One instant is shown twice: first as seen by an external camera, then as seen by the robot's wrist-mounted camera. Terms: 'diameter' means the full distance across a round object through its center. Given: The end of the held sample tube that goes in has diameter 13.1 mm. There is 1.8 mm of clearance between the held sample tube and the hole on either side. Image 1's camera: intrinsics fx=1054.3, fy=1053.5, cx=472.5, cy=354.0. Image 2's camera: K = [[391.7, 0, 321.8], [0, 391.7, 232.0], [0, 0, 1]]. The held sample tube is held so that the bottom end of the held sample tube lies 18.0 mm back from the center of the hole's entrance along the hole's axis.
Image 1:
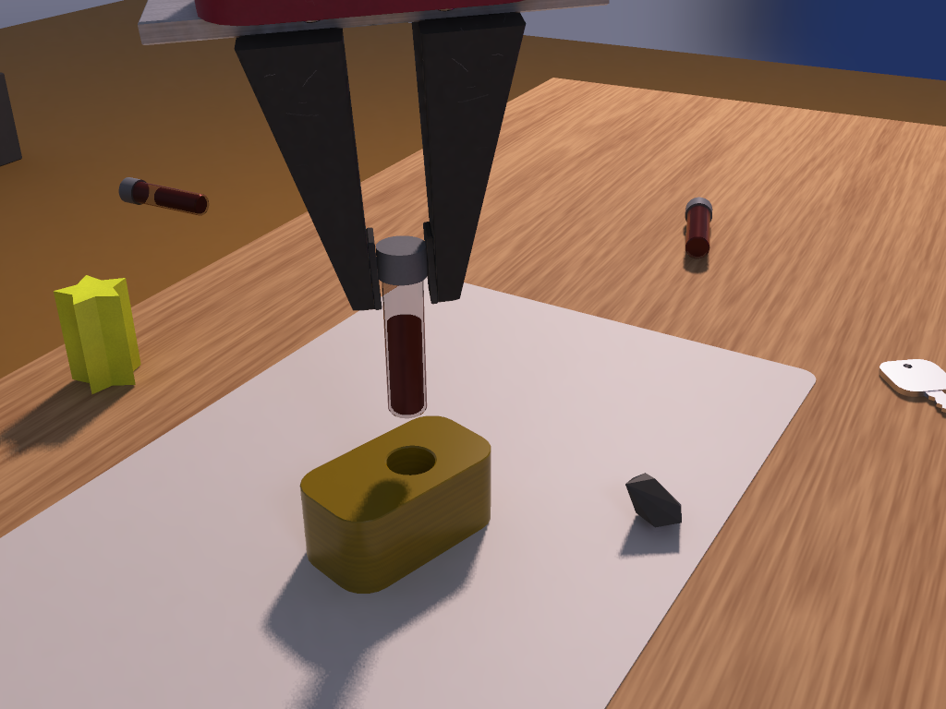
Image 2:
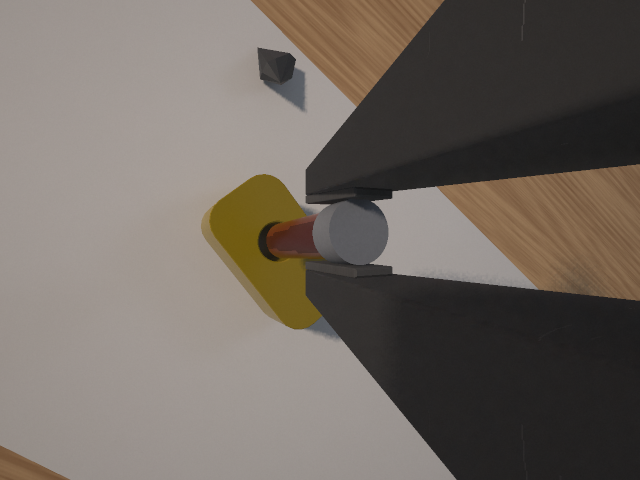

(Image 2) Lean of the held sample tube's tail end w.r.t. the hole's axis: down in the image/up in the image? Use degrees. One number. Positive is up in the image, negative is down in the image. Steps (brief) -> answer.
Tip at (282, 240)
50 mm back along its center line: (342, 233)
If it were straight, that would be at (342, 233)
The difference has a component of 0.0 px up in the image
At about 3.94 px/mm, that's 0.0 / 3.94 = 0.0 mm
Its tail end leans asin(0.0 / 50) = 0° that way
Final answer: 0
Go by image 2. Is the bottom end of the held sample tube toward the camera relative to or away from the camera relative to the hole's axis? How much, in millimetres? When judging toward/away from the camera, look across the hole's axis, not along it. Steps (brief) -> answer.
Image 2: tip at (282, 240), hole at (278, 241)
Image 1: tip at (407, 409), hole at (410, 460)
Let g be the gap along the axis, d the offset away from image 2's camera, and s the offset downward in image 2
s ≈ -0.2 mm
In image 2 it looks 1.6 mm out along the axis: 0.29 g + 0.96 d = 1.6
In image 1 it looks 17.0 mm out along the axis: 0.82 g - 0.56 d - 0.09 s = 17.0
Solving: g = 18.1 mm, d = -3.8 mm
Final answer: 3.8 mm toward
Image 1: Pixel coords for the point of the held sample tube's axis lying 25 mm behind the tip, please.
(405, 343)
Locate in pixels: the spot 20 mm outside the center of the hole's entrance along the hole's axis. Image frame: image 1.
(408, 410)
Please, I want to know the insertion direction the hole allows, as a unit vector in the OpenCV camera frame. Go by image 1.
[0.00, 0.88, 0.48]
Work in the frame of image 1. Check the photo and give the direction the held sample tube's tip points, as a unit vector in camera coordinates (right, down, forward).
[0.00, 0.88, 0.48]
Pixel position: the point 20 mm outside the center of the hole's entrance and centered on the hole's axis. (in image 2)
(294, 239)
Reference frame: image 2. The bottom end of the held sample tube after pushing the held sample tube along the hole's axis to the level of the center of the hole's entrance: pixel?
(269, 242)
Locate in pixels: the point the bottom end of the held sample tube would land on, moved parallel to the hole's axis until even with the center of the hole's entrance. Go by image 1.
(409, 453)
